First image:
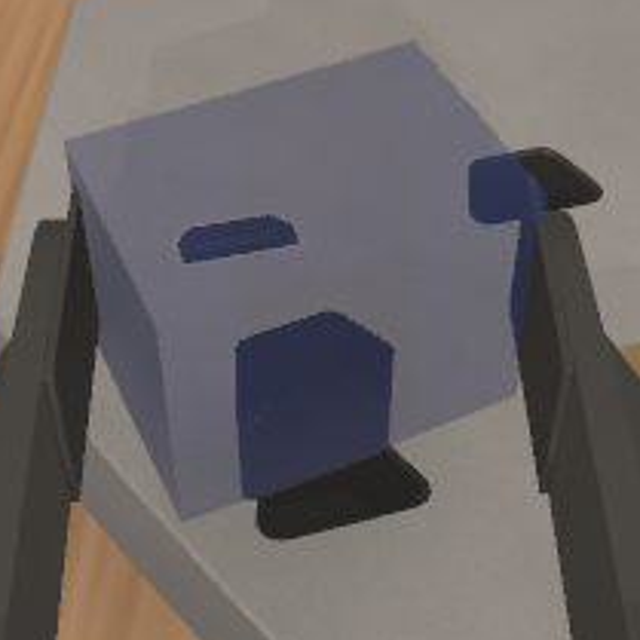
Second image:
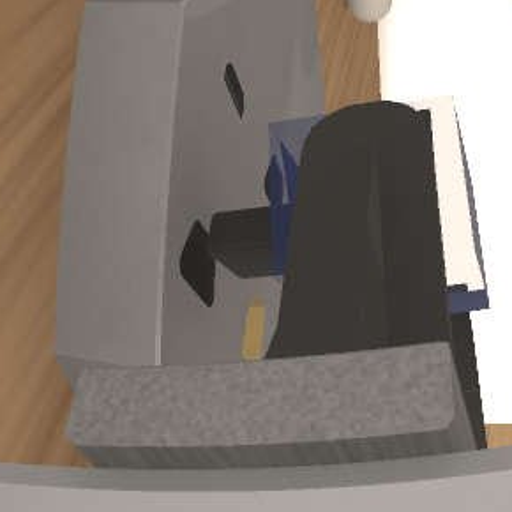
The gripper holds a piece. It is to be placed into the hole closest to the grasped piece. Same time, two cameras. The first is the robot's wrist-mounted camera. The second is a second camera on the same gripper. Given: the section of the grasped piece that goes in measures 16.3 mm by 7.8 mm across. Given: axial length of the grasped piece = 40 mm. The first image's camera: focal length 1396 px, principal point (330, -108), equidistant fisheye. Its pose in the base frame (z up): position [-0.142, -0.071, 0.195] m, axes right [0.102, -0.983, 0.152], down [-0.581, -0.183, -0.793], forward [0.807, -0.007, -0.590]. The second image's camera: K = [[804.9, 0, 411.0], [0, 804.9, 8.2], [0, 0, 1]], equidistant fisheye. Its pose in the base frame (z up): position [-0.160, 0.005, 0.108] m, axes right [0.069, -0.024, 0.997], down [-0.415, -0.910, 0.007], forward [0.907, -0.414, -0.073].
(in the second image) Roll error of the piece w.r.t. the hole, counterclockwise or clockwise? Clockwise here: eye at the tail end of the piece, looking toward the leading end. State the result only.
Counterclockwise
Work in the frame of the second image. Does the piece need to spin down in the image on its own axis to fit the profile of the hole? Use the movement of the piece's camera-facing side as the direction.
No
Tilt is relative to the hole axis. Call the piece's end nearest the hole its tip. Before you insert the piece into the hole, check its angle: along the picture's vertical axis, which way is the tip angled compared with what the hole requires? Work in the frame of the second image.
Down
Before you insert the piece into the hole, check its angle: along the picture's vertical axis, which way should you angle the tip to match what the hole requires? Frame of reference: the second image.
Up
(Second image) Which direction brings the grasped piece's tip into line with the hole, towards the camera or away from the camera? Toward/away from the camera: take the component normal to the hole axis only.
Away
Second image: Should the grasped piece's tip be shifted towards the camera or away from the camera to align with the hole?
Away
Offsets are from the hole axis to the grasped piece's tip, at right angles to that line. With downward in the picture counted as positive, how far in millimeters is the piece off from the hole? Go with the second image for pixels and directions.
-3 mm
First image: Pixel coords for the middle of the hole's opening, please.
(334, 480)
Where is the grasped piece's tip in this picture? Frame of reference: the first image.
(303, 450)
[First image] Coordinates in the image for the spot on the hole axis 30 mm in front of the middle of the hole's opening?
(386, 321)
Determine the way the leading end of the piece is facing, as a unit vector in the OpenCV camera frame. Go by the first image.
[-0.01, 0.85, 0.52]
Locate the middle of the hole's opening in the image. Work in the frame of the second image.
(201, 261)
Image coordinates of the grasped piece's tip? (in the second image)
(223, 244)
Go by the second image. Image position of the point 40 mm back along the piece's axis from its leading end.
(471, 212)
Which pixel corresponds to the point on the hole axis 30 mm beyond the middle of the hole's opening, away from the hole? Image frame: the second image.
(381, 273)
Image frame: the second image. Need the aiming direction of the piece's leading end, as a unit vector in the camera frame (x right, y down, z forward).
[-0.98, 0.17, 0.07]
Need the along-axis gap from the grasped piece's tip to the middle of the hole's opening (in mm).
5 mm
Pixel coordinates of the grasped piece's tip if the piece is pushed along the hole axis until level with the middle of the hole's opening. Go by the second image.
(197, 242)
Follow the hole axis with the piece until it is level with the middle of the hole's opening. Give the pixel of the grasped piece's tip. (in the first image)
(297, 471)
